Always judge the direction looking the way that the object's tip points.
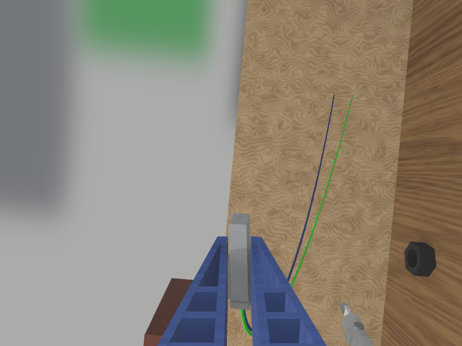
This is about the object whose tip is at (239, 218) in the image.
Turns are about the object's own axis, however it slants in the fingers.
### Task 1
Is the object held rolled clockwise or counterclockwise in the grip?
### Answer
Counterclockwise
